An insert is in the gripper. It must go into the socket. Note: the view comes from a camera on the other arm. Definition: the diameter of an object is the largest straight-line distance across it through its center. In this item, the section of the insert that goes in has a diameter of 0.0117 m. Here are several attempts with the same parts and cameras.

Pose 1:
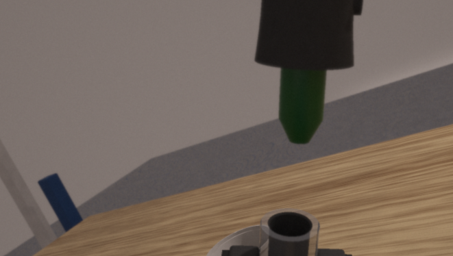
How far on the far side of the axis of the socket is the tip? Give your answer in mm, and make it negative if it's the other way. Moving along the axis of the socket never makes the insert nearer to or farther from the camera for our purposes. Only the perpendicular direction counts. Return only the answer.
-2

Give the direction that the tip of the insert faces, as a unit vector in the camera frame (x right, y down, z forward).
[-0.04, 0.95, 0.31]

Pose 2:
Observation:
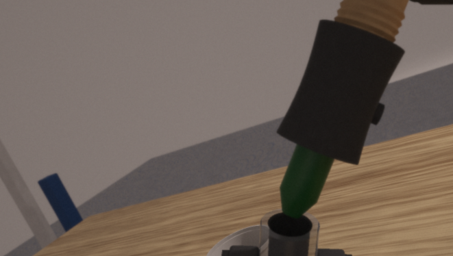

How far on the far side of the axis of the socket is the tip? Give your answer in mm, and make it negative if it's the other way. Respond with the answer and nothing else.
0

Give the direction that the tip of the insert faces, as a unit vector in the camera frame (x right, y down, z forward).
[-0.36, 0.93, 0.13]

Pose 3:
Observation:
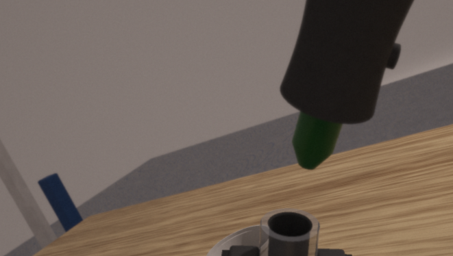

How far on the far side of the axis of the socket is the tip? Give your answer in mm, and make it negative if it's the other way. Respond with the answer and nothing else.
2

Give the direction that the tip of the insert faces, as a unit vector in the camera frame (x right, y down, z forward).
[-0.21, 0.83, 0.52]

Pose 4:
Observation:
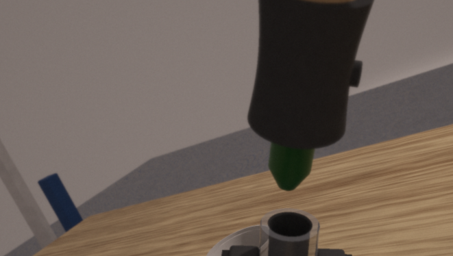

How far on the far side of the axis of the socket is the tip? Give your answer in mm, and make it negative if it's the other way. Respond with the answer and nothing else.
-2

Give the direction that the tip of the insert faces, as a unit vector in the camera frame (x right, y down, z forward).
[-0.10, 0.82, 0.56]

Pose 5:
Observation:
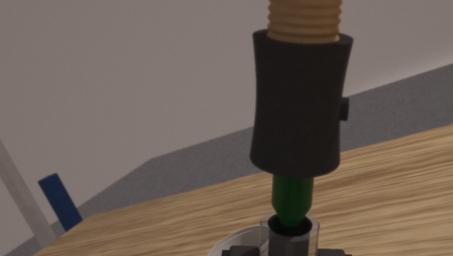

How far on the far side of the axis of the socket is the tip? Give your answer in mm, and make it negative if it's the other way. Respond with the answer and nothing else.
0

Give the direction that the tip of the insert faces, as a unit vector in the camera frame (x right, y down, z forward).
[-0.04, 0.92, 0.39]
